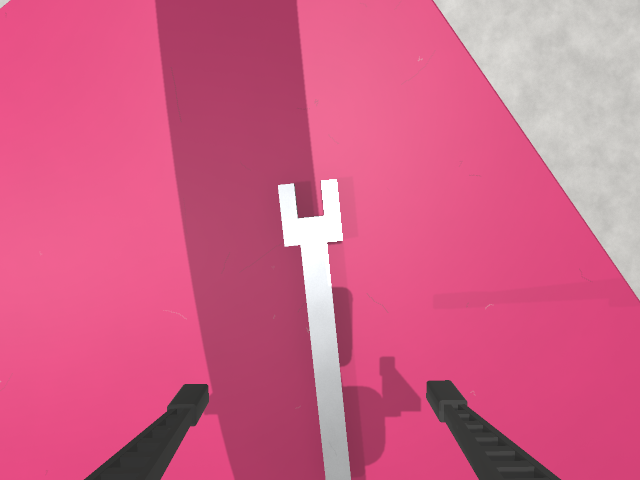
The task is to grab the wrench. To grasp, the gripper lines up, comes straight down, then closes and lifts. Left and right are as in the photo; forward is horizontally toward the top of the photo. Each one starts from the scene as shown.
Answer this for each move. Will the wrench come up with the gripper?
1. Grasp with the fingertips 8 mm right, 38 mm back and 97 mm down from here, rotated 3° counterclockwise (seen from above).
Yes.
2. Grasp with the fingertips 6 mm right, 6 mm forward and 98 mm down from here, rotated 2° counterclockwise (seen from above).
Yes.
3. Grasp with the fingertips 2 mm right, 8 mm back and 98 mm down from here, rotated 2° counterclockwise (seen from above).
Yes.
